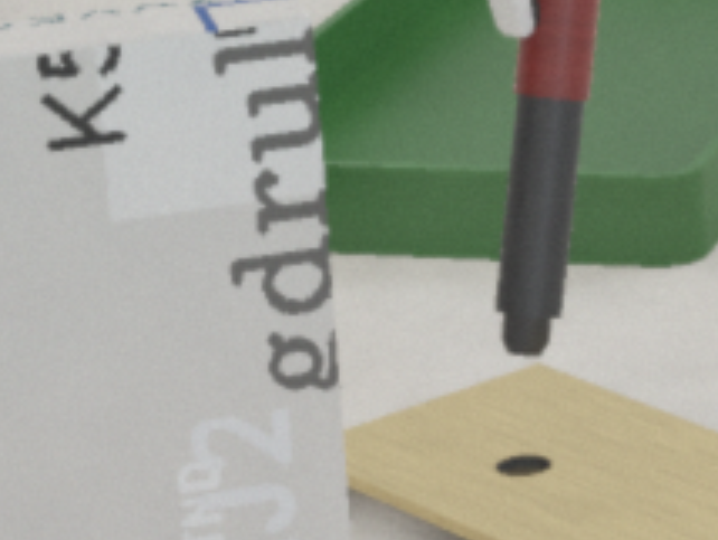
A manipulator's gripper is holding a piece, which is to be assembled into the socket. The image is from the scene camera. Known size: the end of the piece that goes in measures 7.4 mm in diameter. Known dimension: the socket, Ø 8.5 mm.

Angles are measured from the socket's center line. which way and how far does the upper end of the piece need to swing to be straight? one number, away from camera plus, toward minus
-14.3°
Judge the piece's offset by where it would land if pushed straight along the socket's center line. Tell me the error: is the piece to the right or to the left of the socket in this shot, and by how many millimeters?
To the right, 1.1 millimeters
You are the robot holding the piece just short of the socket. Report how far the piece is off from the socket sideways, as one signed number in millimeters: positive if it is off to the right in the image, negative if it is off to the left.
+1.1 mm
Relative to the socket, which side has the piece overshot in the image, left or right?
Right
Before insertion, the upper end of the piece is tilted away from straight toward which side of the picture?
Right
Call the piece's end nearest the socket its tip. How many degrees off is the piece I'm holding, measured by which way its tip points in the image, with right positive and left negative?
-9.9°
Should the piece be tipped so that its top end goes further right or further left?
left
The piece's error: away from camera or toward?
Toward the camera.
